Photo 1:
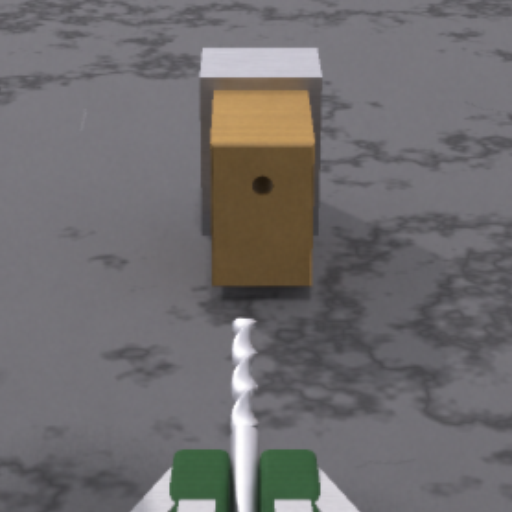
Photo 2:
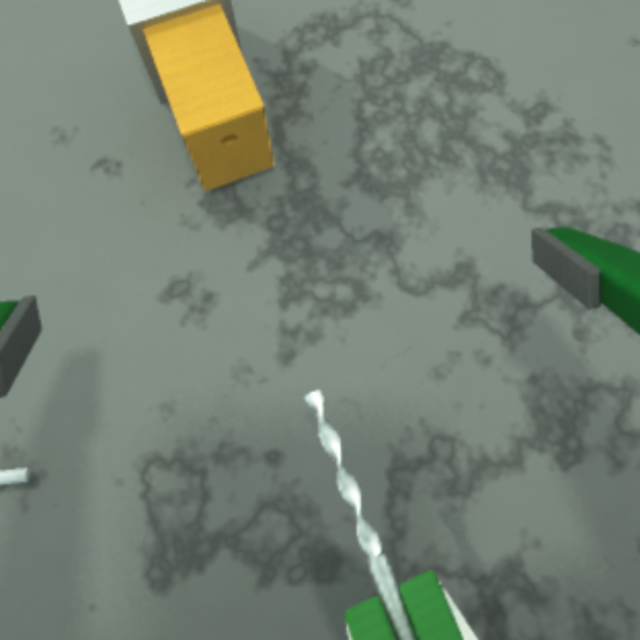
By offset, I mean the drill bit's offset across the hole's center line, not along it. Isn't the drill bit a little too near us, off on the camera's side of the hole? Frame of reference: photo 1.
Yes
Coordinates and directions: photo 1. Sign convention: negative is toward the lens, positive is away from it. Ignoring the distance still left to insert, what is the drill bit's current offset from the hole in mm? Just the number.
-2.9
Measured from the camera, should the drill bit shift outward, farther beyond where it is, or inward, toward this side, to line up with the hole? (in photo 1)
Outward
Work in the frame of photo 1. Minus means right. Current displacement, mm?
2.8 mm
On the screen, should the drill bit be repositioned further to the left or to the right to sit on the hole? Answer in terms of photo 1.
It should be repositioned further to the right.
